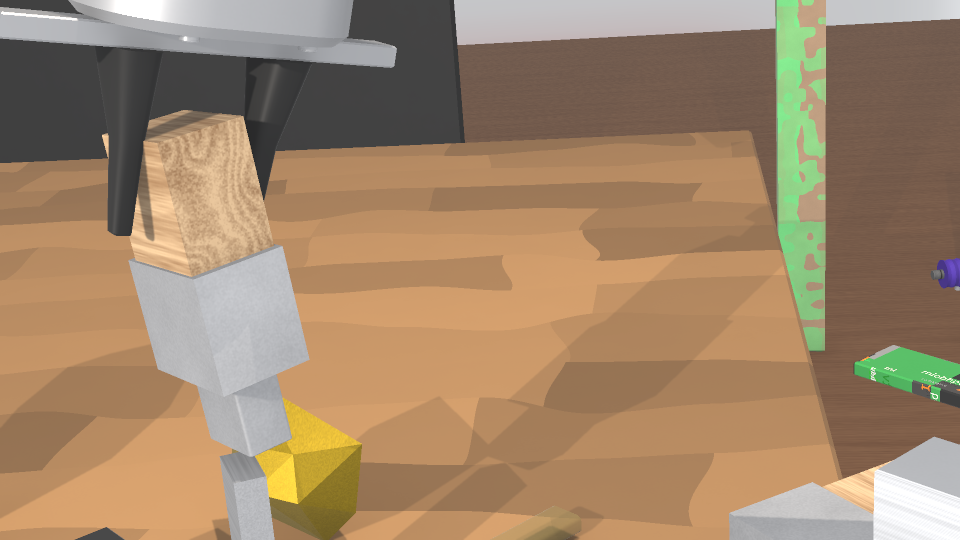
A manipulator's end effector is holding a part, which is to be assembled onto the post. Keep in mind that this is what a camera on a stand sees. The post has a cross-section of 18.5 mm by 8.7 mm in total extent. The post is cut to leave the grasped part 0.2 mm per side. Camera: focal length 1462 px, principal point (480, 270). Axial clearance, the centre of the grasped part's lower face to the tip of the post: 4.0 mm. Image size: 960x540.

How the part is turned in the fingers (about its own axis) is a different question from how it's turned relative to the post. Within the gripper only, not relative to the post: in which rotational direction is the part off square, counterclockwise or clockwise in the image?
Clockwise

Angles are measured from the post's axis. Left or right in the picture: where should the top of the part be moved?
Right

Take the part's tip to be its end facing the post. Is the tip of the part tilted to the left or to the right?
The tip is tilted to the right.

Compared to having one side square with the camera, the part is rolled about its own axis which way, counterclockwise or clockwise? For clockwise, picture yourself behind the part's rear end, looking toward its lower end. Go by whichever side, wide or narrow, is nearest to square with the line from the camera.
Counterclockwise

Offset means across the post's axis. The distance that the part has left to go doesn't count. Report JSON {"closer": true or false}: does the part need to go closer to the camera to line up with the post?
{"closer": true}

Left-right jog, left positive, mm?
3.3 mm

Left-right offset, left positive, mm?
-3.3 mm

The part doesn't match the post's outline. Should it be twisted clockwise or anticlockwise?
clockwise

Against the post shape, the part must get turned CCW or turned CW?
CW

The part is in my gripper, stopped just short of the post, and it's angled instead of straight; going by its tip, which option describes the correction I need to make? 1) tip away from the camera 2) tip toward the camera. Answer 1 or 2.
1
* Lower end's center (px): (251, 438)
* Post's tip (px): (242, 466)
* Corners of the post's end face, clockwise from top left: (219, 456), (250, 449), (266, 476), (233, 483)
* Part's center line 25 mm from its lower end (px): (229, 354)
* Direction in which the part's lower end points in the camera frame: [0.18, 0.94, 0.30]
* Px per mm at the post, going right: 3.8
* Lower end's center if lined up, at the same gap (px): (240, 452)
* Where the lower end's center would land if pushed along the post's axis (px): (253, 451)
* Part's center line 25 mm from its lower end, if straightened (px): (239, 353)
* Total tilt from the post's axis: 6.4°
